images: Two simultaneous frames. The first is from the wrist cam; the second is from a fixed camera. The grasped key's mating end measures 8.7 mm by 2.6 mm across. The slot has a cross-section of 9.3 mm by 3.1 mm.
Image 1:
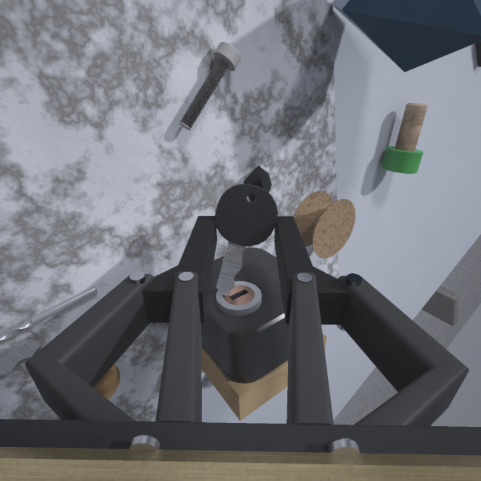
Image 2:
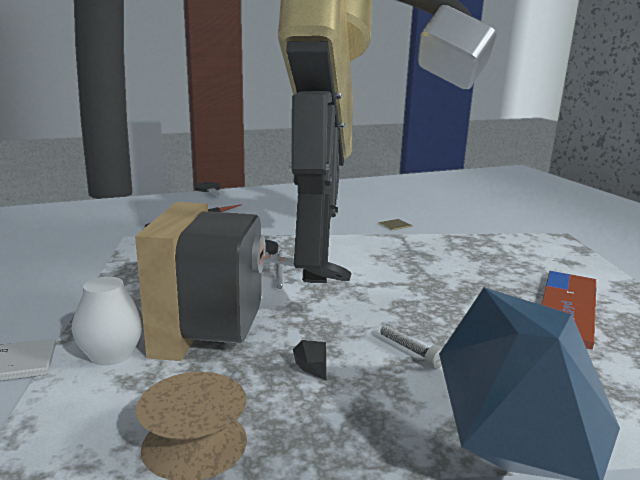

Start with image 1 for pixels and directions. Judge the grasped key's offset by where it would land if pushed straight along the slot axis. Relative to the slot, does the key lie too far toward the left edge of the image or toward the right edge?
It lies too far toward the left edge.
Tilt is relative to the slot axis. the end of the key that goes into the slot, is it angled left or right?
left
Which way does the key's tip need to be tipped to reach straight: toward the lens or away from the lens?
Away from the lens, by 10.6°.
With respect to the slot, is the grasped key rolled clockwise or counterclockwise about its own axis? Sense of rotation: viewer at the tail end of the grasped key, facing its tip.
Clockwise
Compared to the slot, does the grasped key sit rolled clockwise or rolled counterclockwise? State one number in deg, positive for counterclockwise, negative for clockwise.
-36.9
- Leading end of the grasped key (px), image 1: (223, 293)
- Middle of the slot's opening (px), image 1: (238, 294)
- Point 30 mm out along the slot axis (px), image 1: (236, 237)
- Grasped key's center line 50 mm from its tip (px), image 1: (253, 189)
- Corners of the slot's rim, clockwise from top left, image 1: (228, 296), (244, 289), (248, 292), (232, 300)
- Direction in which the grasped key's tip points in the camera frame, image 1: [-0.26, 0.92, 0.29]
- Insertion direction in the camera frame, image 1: [0.03, 0.87, 0.48]
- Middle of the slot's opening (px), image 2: (261, 253)
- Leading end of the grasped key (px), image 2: (265, 256)
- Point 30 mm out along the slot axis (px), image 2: (315, 257)
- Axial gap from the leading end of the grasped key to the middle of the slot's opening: 0.8 mm
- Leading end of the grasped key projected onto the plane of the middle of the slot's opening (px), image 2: (263, 256)
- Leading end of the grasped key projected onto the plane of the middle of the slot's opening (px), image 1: (224, 295)
